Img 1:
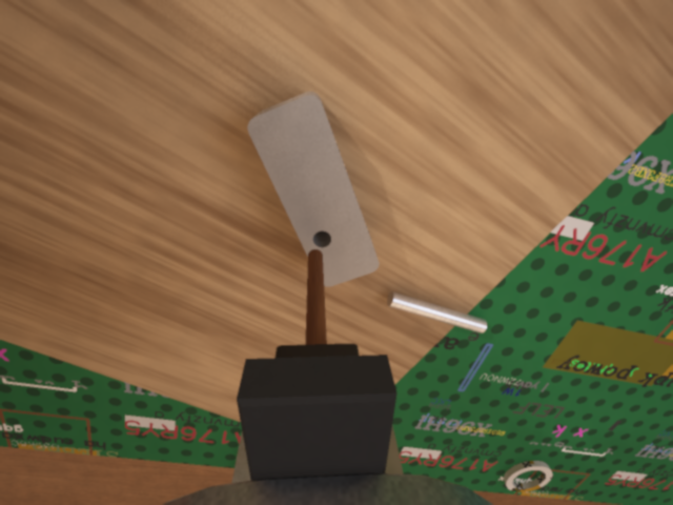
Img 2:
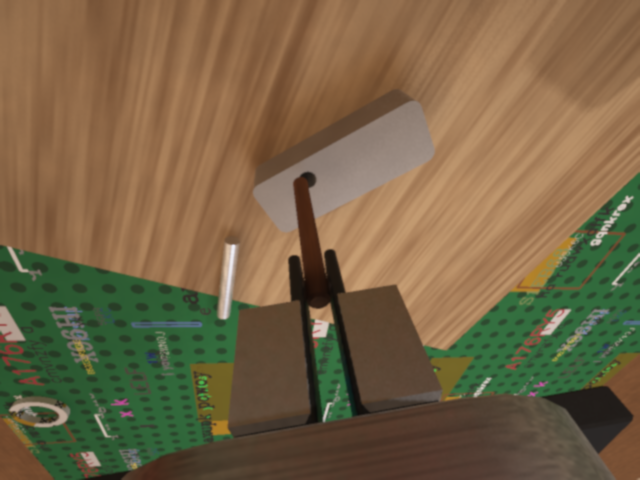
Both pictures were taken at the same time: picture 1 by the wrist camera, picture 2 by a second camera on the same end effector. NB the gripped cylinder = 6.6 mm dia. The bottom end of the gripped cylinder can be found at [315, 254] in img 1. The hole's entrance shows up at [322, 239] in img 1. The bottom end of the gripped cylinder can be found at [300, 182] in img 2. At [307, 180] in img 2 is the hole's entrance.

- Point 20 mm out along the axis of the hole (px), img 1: [323, 260]
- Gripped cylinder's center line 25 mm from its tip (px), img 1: [315, 285]
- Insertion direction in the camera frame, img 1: [-0.06, -0.48, 0.88]
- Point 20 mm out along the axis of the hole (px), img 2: [311, 200]
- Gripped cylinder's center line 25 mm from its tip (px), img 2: [304, 211]
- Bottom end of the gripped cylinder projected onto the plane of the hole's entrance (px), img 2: [298, 175]
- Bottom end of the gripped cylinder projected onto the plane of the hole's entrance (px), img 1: [315, 246]
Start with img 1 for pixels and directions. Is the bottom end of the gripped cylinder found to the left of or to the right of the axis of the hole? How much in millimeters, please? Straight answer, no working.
Left, 3 mm
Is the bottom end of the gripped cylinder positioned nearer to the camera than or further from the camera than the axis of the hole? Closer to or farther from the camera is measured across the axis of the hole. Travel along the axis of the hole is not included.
Further
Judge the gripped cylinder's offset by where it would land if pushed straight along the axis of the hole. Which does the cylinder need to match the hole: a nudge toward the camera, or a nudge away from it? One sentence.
It needs a nudge toward the camera.
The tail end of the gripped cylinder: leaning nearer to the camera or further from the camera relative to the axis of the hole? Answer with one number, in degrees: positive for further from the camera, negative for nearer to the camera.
0
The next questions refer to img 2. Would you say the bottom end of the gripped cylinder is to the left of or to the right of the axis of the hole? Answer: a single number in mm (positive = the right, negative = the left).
-4
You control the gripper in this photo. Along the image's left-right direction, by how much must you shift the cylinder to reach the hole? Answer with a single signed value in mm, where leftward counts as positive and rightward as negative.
-4 mm
